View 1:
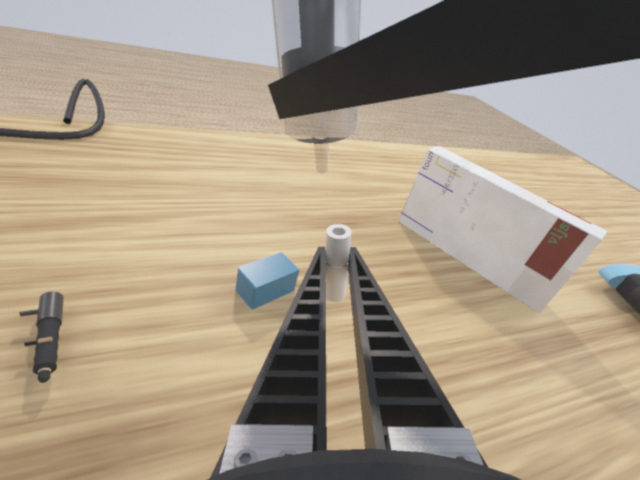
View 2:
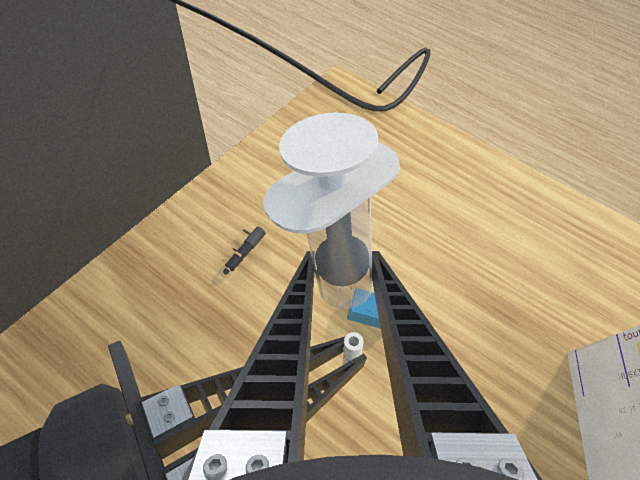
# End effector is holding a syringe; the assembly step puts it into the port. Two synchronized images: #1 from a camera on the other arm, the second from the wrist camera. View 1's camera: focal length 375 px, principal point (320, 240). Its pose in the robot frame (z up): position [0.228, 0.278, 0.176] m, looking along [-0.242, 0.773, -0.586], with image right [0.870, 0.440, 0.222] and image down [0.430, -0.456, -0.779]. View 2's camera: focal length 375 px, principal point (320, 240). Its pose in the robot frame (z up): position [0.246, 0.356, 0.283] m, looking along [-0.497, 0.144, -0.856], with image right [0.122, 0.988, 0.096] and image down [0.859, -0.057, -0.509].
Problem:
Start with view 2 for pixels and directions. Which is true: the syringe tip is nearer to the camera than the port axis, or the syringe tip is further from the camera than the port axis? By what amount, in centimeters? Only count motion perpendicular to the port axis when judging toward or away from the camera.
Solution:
Further, 0.6 cm

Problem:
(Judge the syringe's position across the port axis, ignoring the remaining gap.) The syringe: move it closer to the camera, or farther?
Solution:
Closer

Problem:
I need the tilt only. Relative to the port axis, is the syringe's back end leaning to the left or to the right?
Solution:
Left

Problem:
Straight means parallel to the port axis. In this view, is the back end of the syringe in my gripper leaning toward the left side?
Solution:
Yes

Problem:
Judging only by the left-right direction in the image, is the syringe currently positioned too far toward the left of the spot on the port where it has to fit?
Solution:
Yes
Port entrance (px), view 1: (338, 231)
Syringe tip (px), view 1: (322, 170)
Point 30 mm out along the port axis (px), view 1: (343, 161)
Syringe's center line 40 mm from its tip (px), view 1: (318, 48)
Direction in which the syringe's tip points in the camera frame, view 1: [0.03, 0.75, 0.66]
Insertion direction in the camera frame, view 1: [-0.03, 0.80, 0.60]
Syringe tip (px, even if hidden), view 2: (347, 304)
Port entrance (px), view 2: (353, 341)
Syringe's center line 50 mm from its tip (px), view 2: (339, 235)
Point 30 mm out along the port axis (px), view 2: (357, 312)
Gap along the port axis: 2.6 cm
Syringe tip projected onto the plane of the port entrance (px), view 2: (345, 330)
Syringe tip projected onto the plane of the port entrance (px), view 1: (320, 230)
